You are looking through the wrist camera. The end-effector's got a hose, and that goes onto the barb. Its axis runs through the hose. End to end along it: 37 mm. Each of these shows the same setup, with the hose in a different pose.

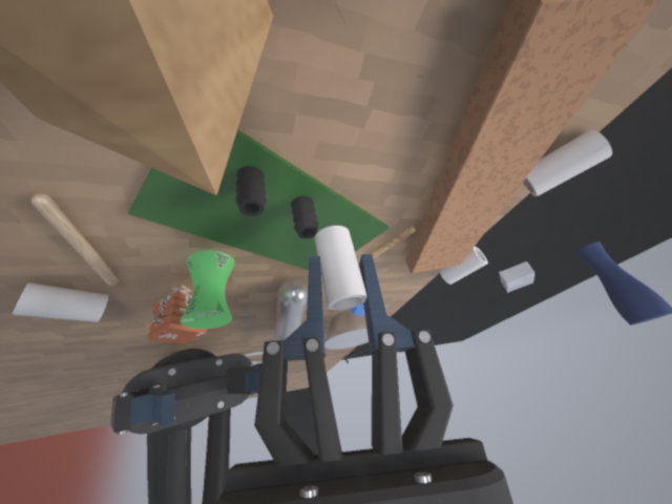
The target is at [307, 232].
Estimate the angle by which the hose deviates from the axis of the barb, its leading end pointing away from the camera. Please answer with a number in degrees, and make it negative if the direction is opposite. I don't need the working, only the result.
-4
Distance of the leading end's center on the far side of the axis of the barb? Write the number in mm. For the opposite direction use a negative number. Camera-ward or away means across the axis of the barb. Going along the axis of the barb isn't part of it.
+5
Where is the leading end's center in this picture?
[331, 236]
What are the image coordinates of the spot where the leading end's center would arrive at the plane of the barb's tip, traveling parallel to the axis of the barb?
[331, 233]

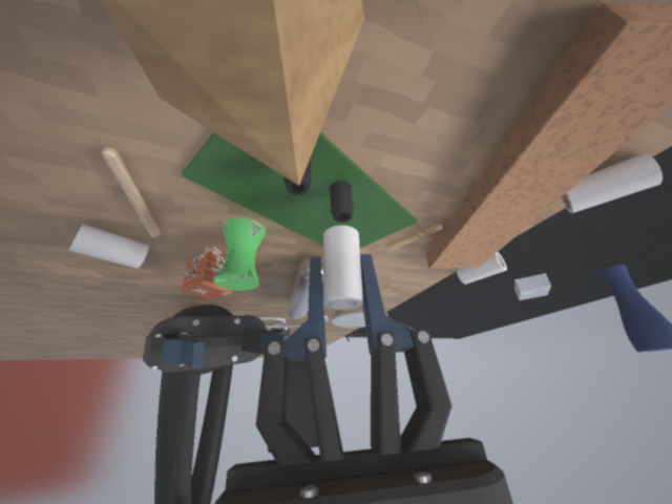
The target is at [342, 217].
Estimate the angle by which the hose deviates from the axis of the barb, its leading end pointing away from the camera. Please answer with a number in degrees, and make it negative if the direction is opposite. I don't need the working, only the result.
0
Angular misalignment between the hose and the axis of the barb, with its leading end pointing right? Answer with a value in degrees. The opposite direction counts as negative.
+2
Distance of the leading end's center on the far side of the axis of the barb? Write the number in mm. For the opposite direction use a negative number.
+2
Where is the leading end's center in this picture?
[341, 235]
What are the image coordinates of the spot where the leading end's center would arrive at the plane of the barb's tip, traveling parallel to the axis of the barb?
[339, 219]
